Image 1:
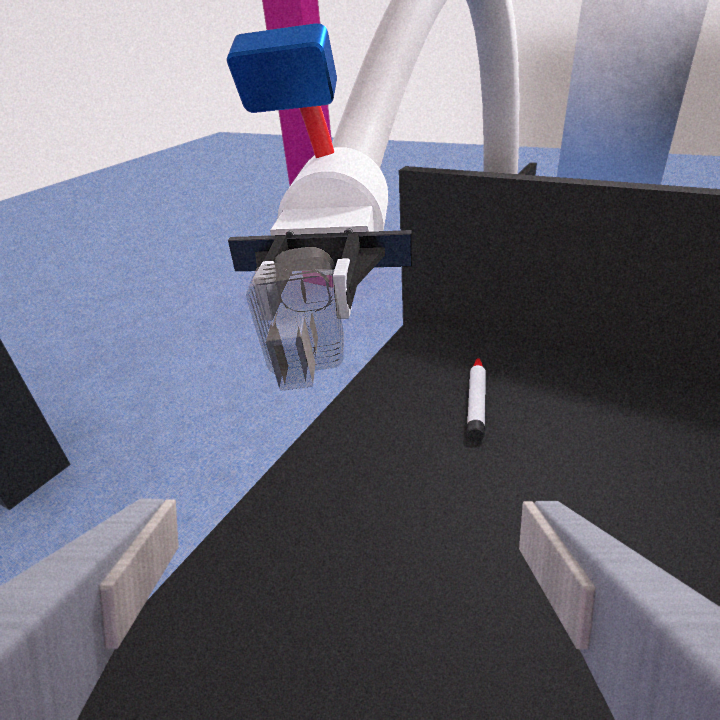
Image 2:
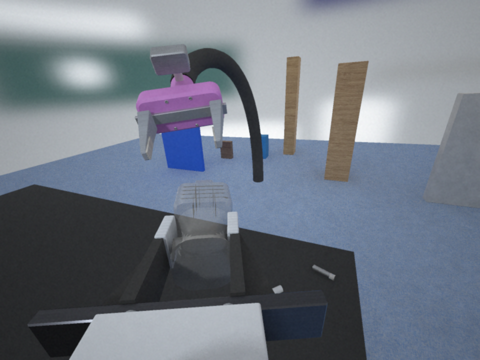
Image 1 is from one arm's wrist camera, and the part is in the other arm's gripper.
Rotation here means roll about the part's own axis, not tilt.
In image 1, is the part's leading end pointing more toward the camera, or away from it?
toward

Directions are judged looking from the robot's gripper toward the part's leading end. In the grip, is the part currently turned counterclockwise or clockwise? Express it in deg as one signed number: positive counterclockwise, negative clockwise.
-5
